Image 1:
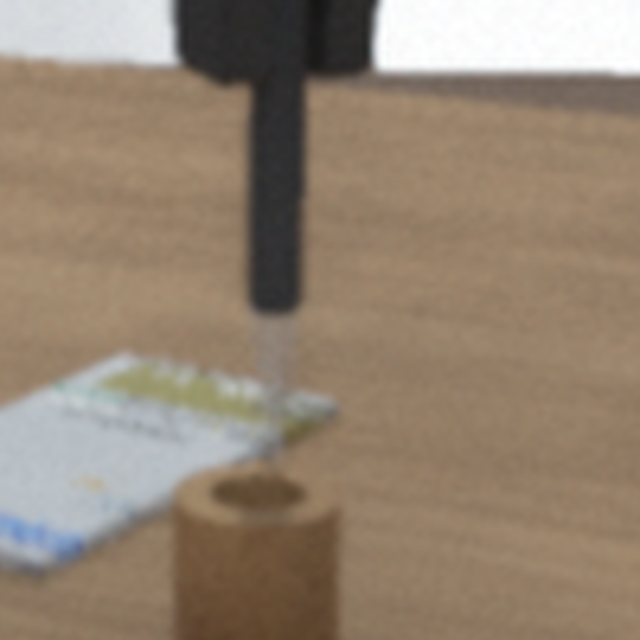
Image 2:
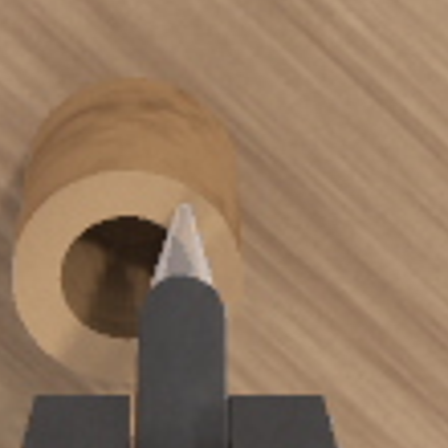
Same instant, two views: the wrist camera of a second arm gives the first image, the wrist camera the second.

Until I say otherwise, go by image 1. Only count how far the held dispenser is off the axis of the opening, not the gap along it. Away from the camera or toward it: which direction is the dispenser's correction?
Toward the camera.

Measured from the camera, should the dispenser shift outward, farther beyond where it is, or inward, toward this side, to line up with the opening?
Inward

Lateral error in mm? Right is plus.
2 mm

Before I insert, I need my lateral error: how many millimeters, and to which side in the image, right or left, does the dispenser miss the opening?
2 mm, right

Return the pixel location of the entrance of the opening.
(257, 493)

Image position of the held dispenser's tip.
(273, 467)

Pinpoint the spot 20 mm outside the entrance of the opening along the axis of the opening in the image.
(261, 311)

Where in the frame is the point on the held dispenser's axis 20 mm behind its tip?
(275, 289)

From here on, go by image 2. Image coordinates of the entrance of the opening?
(127, 278)

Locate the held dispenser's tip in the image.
(183, 208)

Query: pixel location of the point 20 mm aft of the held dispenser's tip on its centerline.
(181, 322)

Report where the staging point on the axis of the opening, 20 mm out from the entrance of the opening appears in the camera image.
(121, 401)

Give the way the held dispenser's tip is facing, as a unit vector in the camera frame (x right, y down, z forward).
[0.01, -0.24, 0.97]

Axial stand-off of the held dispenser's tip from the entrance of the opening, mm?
0 mm

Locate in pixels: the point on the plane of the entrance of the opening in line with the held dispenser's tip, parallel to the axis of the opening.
(183, 208)

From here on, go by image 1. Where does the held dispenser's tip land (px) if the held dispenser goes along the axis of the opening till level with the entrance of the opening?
(273, 468)

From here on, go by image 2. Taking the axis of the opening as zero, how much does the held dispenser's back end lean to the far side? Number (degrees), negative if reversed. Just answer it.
-1

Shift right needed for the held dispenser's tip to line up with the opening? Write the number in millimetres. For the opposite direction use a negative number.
-4

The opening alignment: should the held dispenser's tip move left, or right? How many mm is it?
Left, 4 mm
